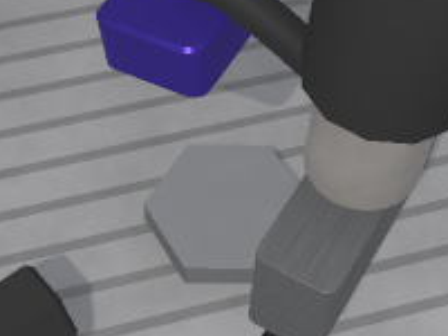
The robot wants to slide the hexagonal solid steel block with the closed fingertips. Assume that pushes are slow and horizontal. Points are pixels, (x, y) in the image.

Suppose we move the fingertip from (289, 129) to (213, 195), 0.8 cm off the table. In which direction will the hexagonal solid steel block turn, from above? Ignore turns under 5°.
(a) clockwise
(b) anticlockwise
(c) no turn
b
